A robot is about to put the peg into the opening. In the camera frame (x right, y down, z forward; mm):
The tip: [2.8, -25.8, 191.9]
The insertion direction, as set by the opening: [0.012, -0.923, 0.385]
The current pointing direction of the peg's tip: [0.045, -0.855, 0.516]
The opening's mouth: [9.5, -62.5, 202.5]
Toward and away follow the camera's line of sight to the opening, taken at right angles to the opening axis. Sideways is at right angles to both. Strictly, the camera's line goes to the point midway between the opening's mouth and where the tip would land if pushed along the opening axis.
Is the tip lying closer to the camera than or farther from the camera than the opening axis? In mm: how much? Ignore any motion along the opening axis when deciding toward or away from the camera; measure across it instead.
Farther, 4.3 mm

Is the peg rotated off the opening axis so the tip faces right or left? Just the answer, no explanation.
Right

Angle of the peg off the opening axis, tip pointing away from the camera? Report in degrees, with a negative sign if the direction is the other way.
8

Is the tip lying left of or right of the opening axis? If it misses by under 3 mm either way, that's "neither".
Left
